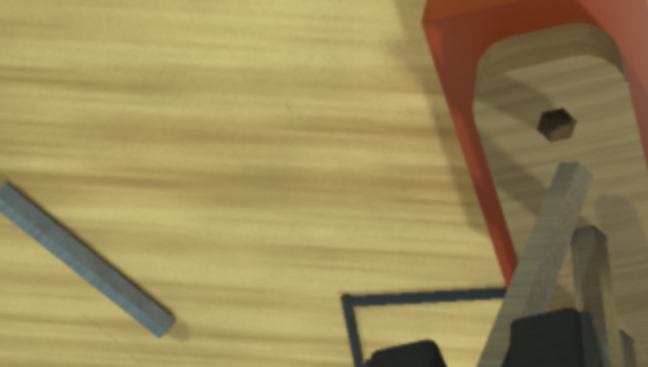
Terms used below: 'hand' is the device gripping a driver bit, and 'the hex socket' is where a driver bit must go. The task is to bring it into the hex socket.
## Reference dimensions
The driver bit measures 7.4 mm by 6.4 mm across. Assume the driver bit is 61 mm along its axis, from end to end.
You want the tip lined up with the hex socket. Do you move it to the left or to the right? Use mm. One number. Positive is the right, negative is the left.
-2.4
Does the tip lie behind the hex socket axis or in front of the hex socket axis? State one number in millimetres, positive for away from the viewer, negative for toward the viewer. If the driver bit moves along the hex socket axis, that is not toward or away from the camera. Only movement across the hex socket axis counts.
3.3
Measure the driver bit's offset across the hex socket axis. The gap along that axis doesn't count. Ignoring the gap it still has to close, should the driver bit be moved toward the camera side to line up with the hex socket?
Yes
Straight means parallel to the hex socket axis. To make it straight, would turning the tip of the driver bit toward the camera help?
No
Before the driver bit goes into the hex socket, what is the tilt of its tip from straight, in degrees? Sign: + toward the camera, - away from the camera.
+3°
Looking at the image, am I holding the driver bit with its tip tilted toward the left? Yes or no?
No
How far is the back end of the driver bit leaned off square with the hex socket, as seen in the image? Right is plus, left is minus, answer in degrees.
-17°
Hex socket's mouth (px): (556, 125)
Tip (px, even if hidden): (574, 175)
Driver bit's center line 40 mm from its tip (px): (509, 345)
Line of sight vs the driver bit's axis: 40°
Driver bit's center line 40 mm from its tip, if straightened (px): (590, 340)
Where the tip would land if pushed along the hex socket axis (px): (570, 139)
